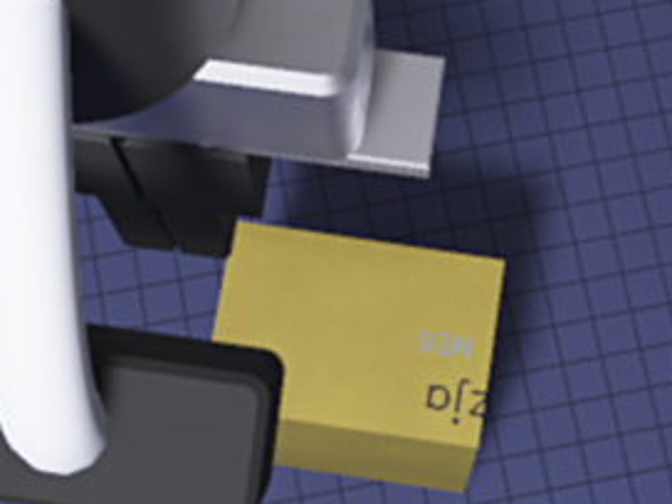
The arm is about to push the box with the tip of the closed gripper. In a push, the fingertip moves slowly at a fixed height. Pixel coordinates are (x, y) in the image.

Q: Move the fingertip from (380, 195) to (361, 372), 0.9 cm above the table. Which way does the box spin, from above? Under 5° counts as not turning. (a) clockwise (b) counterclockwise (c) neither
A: c
